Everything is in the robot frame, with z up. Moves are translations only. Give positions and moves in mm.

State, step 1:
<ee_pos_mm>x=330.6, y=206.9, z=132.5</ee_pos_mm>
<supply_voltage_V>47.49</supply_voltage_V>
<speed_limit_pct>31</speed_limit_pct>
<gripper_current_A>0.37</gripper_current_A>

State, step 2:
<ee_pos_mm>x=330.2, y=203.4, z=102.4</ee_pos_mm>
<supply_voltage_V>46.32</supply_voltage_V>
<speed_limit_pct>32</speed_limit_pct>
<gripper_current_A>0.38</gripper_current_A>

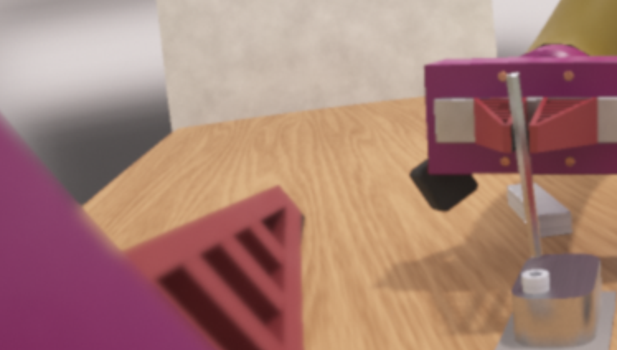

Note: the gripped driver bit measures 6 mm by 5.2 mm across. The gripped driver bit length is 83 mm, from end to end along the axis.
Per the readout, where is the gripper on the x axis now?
330.2 mm
